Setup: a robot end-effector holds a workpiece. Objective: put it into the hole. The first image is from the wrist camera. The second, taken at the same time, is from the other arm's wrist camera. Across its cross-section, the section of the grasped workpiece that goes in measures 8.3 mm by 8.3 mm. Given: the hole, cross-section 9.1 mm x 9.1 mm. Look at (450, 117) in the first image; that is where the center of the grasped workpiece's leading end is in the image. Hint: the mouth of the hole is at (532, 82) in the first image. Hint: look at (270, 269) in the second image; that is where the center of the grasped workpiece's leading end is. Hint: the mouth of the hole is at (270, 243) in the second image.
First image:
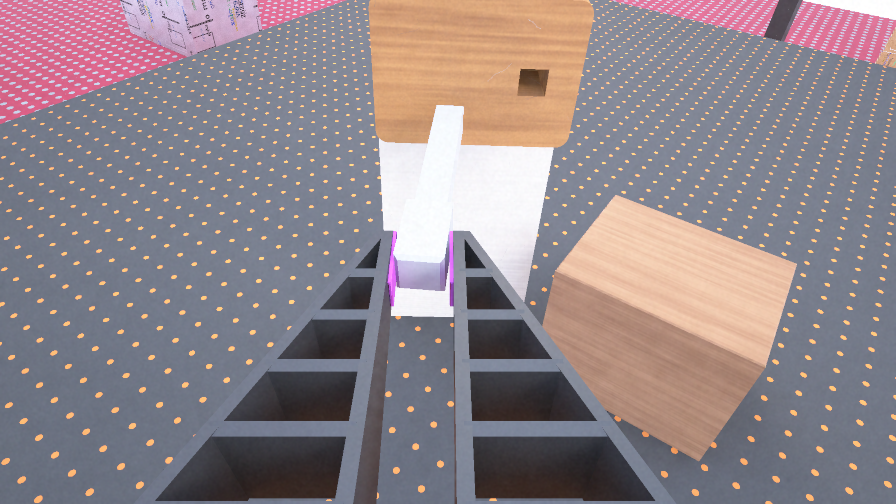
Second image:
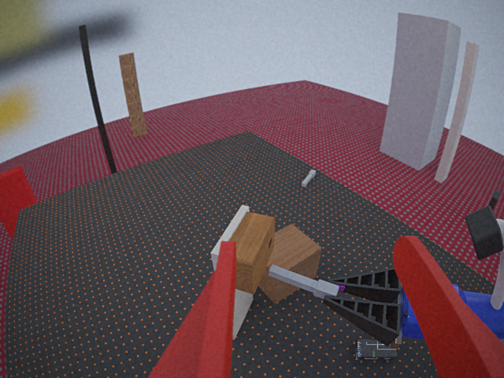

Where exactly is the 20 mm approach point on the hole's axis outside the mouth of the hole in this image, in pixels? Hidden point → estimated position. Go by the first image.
(540, 113)
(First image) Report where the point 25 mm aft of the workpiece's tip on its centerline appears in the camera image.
(440, 164)
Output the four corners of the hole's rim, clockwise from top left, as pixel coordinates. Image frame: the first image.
(520, 68), (549, 69), (544, 96), (517, 95)
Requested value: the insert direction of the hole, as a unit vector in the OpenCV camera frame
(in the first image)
[0.00, -0.67, 0.74]
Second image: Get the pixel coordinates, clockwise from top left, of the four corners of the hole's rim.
(271, 237), (271, 243), (268, 249), (268, 243)
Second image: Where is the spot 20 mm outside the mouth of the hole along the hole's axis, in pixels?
(289, 248)
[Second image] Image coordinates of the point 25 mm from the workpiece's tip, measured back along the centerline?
(294, 279)
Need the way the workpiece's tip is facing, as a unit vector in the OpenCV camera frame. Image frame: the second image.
[-0.89, -0.29, 0.34]
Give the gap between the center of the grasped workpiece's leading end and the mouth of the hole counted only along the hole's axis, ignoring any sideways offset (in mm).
9.0
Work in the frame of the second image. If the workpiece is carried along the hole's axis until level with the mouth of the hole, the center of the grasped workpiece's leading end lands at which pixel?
(261, 267)
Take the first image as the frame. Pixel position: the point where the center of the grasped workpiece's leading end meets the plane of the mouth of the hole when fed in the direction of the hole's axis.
(449, 103)
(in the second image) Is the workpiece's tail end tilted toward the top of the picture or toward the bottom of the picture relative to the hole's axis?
Down
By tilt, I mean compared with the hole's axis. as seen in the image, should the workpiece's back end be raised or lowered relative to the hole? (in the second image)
it should be raised.
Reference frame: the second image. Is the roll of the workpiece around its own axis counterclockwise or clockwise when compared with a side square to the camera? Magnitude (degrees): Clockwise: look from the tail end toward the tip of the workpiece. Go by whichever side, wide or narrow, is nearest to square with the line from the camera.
Unclear from this view: somewhere between 80° clockwise and 25° clockwise. I'd look again from closer, or from another side.
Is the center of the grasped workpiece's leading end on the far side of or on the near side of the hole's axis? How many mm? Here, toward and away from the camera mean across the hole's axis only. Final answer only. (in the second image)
10.7 mm to the near side
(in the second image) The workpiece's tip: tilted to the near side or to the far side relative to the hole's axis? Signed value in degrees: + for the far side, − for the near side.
1
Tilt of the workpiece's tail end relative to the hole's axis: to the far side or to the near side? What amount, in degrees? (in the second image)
1° to the near side
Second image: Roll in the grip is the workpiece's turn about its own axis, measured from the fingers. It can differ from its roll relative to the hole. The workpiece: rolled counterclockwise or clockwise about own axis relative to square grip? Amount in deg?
0°
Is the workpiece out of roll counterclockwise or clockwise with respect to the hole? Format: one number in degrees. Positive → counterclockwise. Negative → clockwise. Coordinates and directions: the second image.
2
